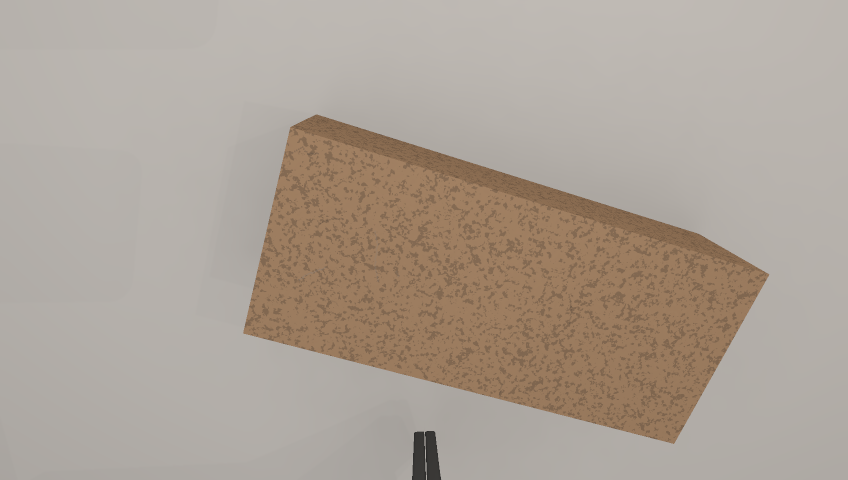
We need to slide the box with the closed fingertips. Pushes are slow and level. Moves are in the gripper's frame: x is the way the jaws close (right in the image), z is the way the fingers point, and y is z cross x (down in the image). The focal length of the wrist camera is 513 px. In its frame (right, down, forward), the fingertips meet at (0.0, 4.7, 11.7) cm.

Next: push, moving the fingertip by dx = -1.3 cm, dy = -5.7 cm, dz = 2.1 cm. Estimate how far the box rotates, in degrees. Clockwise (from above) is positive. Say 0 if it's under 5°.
35
